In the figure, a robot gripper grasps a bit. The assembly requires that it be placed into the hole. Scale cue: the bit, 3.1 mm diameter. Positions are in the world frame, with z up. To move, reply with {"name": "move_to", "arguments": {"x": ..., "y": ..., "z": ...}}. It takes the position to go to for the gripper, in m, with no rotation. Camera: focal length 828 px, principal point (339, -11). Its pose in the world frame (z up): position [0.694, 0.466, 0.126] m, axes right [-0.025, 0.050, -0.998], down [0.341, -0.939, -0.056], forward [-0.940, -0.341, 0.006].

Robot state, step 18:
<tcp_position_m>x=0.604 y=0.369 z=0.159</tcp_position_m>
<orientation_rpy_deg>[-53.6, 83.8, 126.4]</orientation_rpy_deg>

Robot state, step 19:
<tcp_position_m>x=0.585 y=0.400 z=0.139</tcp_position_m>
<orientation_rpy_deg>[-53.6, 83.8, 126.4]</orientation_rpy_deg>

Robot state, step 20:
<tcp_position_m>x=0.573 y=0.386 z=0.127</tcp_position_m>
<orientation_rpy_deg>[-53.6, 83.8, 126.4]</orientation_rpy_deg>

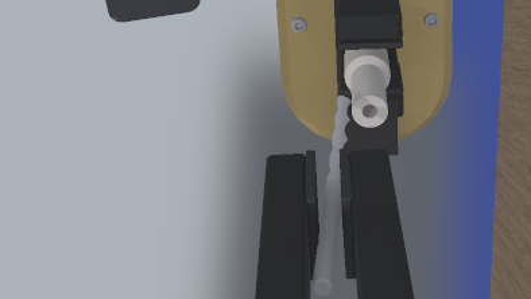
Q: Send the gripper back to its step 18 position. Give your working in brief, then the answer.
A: Now at x=0.573 y=0.386 z=0.127
Move by x=0.031 y=-0.017 z=0.032
x: 0.573 + 0.031 = 0.604
y: 0.386 - 0.017 = 0.369
z: 0.127 + 0.032 = 0.159
Answer: {"name": "move_to", "arguments": {"x": 0.604, "y": 0.369, "z": 0.159}}
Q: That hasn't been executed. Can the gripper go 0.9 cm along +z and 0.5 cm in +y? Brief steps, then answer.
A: Now at x=0.573 y=0.386 z=0.127
Move by x=0.000 y=0.005 z=0.009
x: 0.573 + 0.000 = 0.573
y: 0.386 + 0.005 = 0.391
z: 0.127 + 0.009 = 0.136
Answer: {"name": "move_to", "arguments": {"x": 0.573, "y": 0.391, "z": 0.136}}
